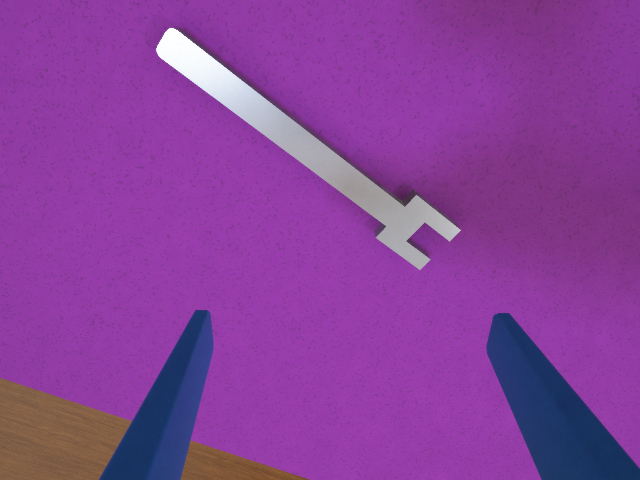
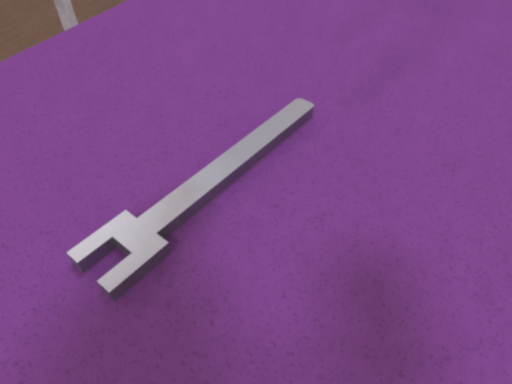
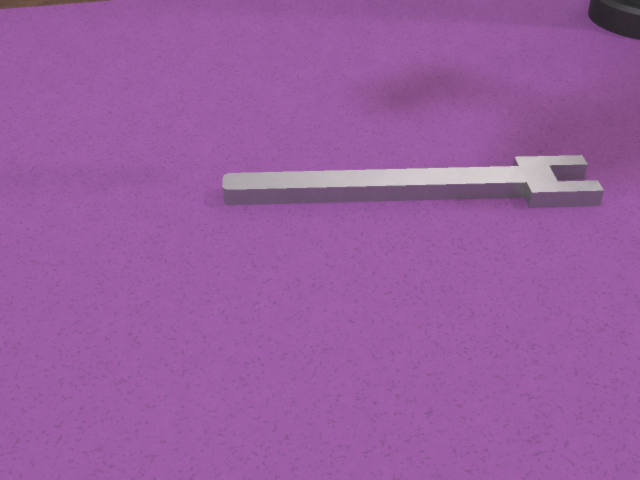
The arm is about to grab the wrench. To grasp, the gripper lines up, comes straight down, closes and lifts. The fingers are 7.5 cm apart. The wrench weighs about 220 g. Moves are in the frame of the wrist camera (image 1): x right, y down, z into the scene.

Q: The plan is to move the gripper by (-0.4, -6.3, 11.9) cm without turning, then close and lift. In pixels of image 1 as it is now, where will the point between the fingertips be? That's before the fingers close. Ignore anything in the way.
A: (328, 165)

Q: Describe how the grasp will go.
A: The fingers miss it, and close on air.

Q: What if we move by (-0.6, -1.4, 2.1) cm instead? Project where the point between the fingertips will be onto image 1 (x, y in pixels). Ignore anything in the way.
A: (329, 274)

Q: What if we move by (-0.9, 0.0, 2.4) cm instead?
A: (319, 315)
